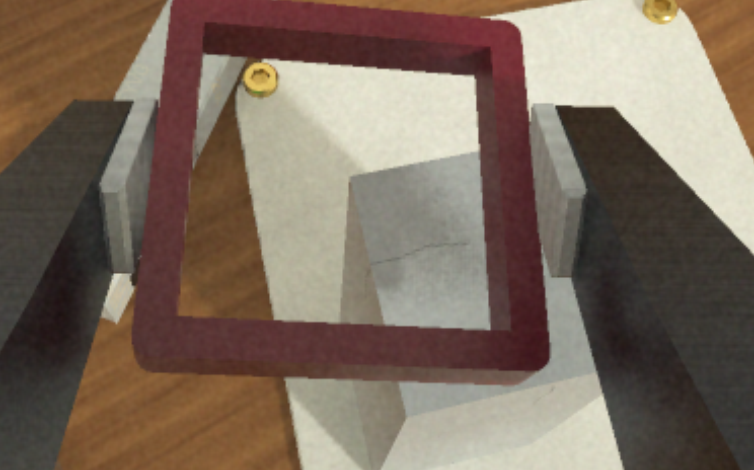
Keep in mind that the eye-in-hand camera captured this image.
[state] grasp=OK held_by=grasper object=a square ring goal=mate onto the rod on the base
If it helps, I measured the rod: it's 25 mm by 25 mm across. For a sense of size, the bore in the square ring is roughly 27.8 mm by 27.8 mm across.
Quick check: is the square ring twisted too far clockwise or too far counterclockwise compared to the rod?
clockwise
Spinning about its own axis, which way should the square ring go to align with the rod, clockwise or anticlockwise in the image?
It should go anticlockwise.
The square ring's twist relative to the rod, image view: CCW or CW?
CW
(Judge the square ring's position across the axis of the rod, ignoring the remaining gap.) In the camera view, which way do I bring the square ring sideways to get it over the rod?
To the right
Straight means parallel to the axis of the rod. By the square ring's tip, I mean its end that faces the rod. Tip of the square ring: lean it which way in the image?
Right
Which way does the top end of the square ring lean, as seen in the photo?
Right
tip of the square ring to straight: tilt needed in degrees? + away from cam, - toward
+3°
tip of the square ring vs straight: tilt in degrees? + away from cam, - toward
-3°
